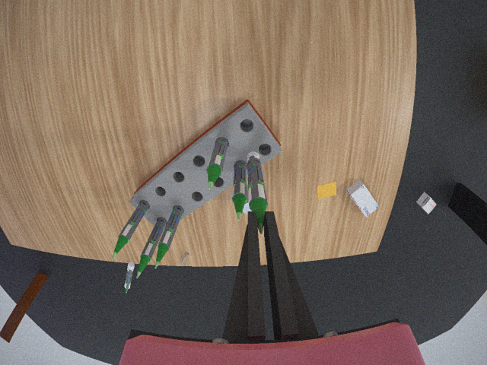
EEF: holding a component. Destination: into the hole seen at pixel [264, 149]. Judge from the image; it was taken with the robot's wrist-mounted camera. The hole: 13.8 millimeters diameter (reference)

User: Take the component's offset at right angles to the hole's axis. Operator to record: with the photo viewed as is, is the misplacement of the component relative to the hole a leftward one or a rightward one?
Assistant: Leftward

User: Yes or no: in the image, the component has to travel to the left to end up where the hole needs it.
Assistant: No

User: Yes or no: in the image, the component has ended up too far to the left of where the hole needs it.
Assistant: Yes
